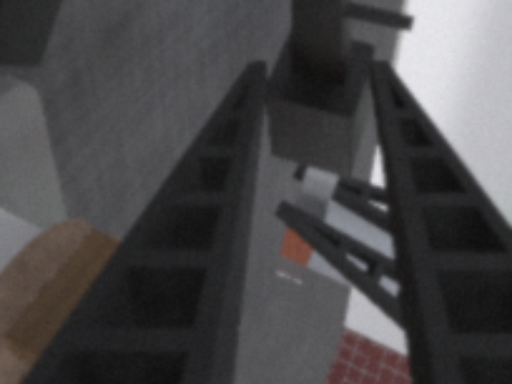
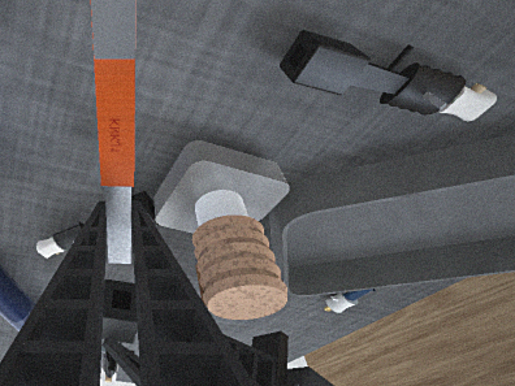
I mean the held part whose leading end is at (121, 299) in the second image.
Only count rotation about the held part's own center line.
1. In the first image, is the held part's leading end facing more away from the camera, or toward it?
away
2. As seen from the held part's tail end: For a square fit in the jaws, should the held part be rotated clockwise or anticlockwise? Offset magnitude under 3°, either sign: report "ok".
anticlockwise
